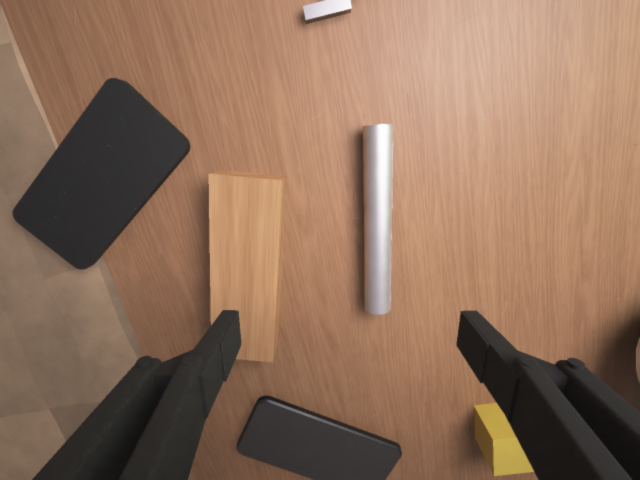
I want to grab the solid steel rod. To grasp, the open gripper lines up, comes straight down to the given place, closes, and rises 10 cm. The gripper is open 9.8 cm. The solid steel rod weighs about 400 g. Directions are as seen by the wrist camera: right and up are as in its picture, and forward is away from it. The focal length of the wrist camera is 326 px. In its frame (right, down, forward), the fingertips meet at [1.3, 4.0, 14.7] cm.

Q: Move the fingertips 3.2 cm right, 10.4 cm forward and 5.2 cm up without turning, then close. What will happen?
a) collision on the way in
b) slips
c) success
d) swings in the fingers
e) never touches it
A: c

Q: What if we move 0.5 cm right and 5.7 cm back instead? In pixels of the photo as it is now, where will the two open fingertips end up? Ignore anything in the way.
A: [206, 383] and [563, 385]

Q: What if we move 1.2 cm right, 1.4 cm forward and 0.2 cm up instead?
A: [270, 315] and [469, 315]

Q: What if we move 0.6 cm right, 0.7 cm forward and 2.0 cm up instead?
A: [256, 280] and [464, 280]

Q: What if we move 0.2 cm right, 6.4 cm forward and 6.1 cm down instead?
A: [267, 395] and [419, 396]
